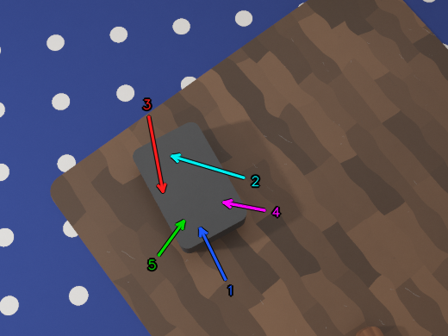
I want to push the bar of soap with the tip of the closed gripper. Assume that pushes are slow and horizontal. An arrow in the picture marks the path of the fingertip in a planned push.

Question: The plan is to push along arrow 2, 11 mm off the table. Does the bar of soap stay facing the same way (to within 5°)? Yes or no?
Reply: No
